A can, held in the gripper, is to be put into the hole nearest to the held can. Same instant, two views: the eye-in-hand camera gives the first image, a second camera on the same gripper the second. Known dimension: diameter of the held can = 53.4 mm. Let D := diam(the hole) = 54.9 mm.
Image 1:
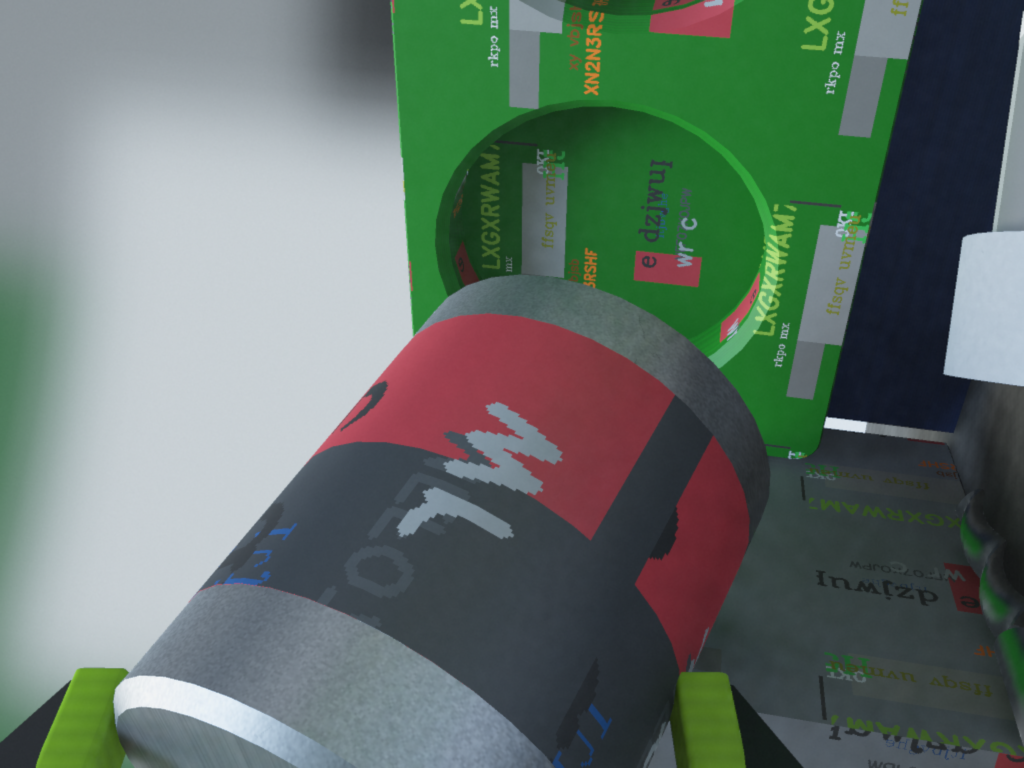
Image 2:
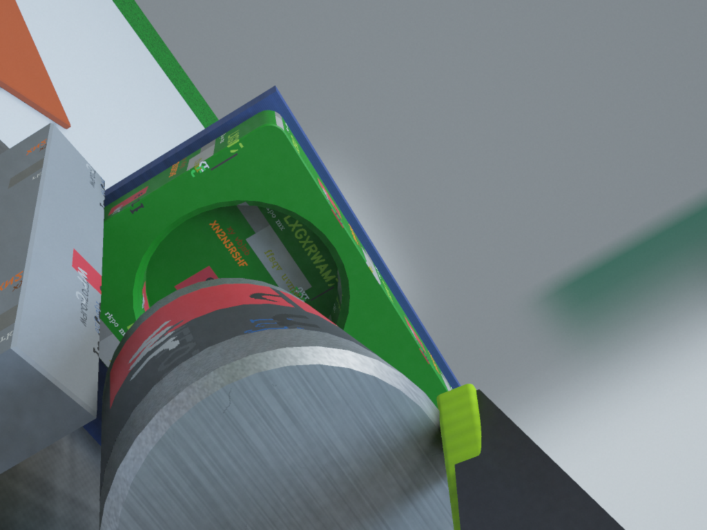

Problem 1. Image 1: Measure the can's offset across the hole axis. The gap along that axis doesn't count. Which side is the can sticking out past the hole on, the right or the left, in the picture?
right

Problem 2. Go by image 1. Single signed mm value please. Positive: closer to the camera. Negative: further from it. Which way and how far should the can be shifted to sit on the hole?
-0.7

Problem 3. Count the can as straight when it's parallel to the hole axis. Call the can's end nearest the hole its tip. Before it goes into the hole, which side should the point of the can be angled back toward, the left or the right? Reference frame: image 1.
It should be angled back toward the left.

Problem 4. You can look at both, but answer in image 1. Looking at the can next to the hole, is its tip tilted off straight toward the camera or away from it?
Its tip is tilted off toward the camera.
